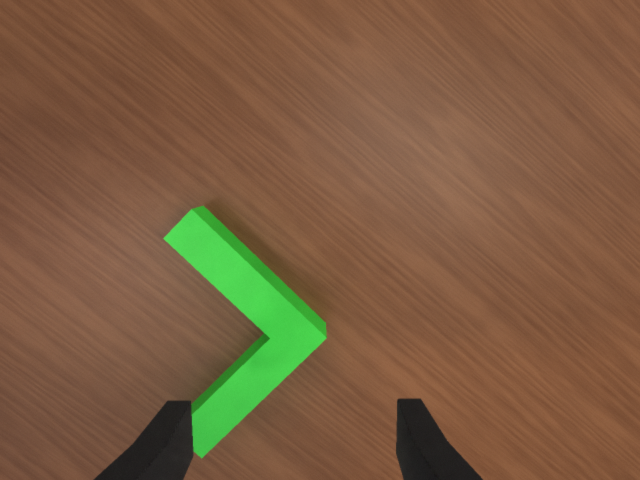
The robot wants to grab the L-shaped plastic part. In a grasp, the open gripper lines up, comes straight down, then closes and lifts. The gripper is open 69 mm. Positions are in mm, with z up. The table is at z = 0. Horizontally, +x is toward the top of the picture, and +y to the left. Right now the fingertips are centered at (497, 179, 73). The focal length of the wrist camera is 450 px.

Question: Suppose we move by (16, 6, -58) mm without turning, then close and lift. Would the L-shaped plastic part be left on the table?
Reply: No.

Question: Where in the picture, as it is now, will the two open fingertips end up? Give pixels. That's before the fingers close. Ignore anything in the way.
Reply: (212, 325) and (361, 324)

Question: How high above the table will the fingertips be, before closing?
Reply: 14 mm
